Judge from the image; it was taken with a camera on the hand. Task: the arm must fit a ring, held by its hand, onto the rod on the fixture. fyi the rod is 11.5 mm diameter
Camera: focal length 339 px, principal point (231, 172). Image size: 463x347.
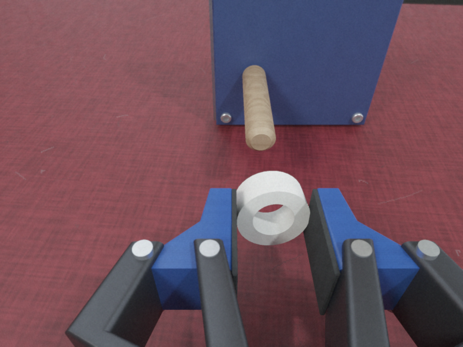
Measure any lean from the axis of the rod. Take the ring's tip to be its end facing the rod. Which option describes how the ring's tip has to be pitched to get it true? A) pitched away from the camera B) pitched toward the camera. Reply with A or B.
B
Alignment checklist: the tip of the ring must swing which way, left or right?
right
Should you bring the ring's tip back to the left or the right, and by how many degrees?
The right, 5°
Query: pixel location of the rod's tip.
(261, 142)
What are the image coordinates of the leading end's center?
(268, 198)
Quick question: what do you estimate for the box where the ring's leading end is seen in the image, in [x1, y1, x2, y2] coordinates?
[234, 170, 301, 222]
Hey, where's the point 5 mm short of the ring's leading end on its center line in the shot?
(270, 208)
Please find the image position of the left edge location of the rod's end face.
(250, 143)
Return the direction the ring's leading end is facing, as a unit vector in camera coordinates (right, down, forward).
[-0.08, -0.59, 0.81]
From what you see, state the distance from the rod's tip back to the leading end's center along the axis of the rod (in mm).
28.7 mm
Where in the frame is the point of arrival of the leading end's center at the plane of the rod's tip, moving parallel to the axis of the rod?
(261, 142)
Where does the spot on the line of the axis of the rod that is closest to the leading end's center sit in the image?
(267, 197)
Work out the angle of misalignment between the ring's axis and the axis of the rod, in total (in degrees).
8°
